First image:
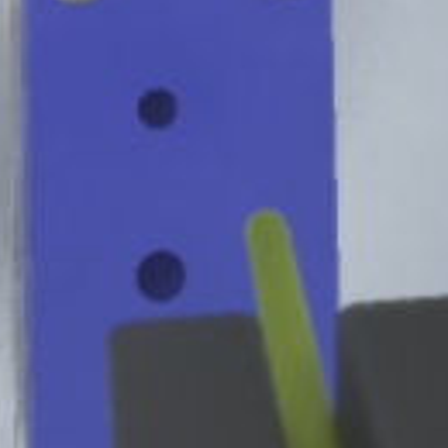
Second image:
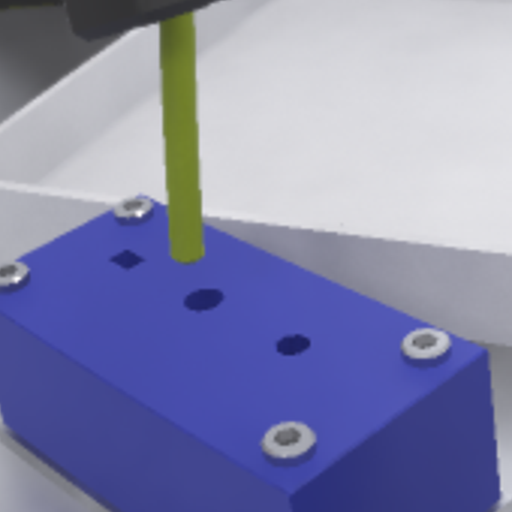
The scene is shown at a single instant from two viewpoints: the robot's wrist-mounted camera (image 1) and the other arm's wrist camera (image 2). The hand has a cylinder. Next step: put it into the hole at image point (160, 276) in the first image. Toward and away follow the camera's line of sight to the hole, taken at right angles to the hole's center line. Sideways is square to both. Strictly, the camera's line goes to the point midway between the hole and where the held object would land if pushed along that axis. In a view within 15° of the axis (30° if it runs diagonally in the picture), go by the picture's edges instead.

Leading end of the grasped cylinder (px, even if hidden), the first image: (265, 227)
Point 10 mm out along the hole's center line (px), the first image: (176, 324)
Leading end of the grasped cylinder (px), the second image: (187, 259)
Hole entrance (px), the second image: (203, 299)
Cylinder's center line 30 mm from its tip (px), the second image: (176, 18)
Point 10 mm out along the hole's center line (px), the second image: (191, 236)
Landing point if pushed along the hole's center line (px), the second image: (207, 356)
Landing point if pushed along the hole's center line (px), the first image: (233, 169)
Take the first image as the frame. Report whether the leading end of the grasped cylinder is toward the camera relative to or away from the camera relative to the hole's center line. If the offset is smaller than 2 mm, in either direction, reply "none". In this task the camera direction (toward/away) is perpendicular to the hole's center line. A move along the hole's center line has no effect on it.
Toward
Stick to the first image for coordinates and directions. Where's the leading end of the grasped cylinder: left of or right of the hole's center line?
Right
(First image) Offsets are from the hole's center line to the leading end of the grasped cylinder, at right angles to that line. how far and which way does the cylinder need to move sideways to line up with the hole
12.0 mm left
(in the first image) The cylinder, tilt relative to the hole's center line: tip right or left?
Right
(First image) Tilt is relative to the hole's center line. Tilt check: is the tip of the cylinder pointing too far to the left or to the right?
right
